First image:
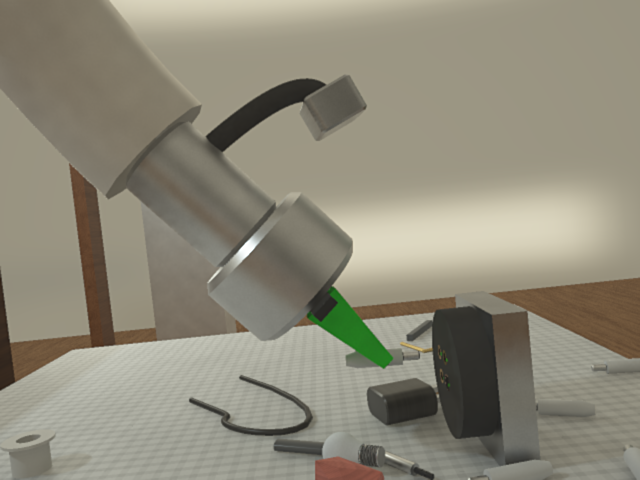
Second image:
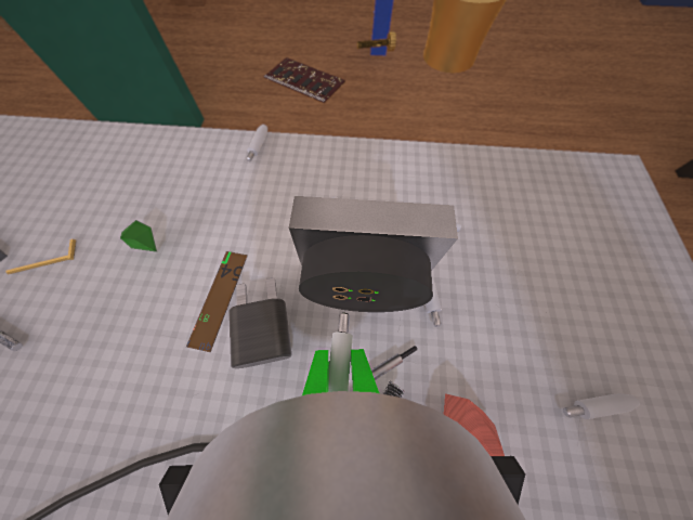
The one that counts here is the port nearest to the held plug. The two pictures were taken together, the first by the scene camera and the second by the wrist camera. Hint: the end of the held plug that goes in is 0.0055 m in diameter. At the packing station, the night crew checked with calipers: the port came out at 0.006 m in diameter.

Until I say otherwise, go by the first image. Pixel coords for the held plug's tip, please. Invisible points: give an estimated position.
[419, 355]
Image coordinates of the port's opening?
[439, 351]
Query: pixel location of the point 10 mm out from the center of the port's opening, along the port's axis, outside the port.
[423, 353]
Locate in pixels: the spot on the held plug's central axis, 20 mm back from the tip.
[387, 357]
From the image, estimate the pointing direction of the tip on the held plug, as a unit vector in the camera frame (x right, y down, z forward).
[1.00, -0.08, -0.02]
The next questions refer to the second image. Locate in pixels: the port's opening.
[340, 289]
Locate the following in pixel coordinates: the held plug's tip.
[344, 313]
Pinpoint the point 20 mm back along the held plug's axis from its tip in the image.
[340, 352]
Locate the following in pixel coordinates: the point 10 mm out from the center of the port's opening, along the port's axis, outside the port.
[338, 307]
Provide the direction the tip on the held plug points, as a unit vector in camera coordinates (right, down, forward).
[0.11, -0.89, 0.44]
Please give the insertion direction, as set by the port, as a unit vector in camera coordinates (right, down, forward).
[0.08, -0.90, 0.42]
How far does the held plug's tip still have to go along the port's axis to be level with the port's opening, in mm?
13 mm
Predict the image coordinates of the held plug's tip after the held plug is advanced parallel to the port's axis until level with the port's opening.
[346, 289]
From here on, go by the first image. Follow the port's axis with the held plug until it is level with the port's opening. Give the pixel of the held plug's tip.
[440, 352]
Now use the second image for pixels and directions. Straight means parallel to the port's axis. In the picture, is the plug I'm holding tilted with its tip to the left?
No
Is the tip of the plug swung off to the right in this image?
Yes.
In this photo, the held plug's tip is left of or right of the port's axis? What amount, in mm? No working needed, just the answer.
4 mm right
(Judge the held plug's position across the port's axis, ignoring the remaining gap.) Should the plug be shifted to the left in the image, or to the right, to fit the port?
It should be shifted to the left.
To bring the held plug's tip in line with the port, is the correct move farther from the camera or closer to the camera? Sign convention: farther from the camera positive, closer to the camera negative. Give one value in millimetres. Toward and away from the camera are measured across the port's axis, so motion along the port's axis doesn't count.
0
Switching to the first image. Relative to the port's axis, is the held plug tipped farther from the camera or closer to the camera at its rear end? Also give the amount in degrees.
2 degrees farther
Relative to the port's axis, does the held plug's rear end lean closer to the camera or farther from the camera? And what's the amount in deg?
2 degrees farther
